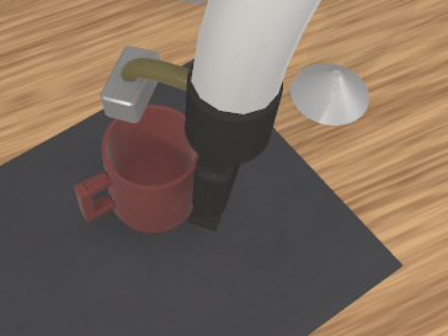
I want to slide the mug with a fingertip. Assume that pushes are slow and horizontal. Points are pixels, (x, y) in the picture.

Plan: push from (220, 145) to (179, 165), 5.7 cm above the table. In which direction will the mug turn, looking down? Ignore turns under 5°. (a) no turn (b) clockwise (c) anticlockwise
b
